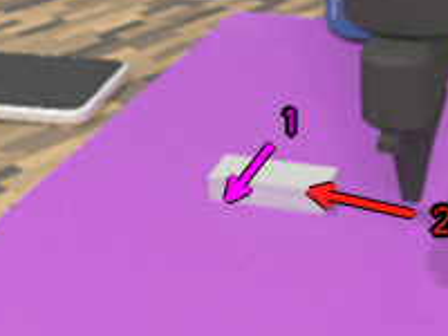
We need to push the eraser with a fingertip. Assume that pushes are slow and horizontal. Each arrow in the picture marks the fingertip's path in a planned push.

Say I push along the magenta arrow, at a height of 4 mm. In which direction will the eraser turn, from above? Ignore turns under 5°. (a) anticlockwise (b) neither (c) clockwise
a
